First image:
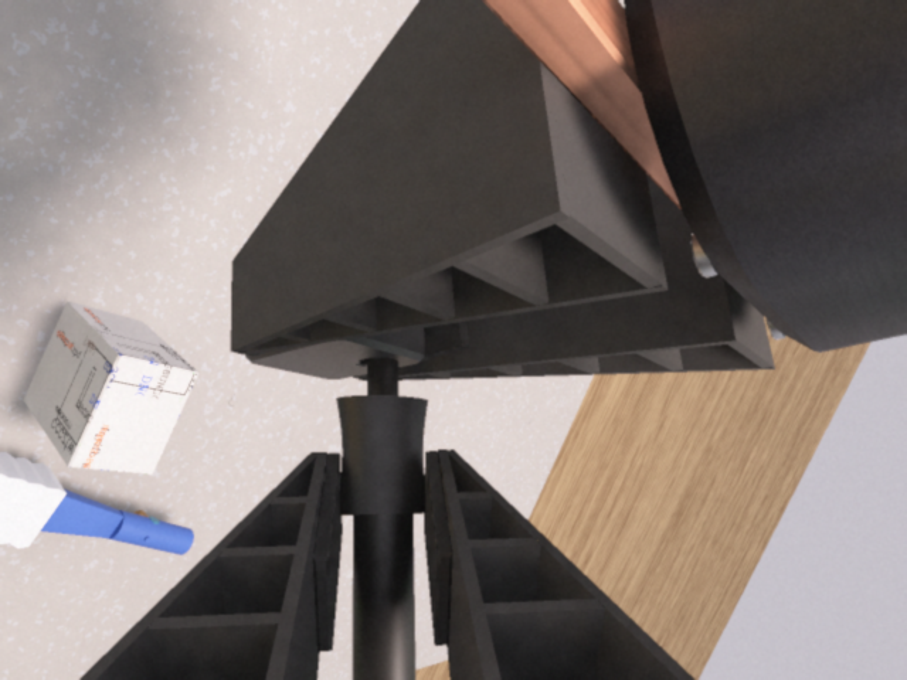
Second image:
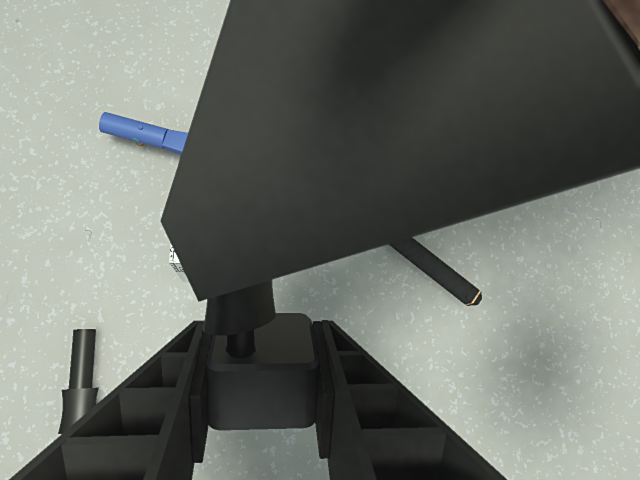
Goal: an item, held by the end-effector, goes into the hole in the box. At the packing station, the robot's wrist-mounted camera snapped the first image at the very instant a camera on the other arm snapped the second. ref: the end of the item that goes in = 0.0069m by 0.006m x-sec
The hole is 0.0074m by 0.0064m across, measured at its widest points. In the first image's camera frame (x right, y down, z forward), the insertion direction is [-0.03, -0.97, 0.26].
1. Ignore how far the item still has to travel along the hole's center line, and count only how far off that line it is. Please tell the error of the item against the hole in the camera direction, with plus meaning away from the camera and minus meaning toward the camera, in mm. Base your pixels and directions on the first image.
-1.2 mm

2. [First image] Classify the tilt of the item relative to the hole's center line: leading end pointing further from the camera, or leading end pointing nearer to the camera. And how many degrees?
0.0 degrees

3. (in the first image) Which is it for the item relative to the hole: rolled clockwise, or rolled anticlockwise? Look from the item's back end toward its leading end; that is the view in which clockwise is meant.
Anticlockwise

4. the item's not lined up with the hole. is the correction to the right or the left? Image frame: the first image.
to the left

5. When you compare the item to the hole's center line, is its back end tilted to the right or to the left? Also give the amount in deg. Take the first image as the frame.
0.0 degrees
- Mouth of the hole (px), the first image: (376, 362)
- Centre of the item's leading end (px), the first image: (382, 361)
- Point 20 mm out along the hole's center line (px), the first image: (376, 469)
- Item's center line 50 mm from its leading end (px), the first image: (384, 649)
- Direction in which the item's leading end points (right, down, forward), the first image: [-0.03, -0.97, 0.26]
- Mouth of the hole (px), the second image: (241, 348)
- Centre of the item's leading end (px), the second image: (241, 351)
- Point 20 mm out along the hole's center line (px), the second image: (241, 264)
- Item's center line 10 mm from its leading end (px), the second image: (241, 310)
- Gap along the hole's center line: 0.01 cm
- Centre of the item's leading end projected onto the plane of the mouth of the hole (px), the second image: (241, 351)
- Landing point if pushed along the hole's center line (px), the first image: (382, 360)

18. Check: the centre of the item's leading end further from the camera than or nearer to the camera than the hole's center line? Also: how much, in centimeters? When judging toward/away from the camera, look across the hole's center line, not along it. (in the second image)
Nearer, 0.17 cm

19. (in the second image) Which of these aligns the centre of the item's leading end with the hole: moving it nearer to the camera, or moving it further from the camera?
Further
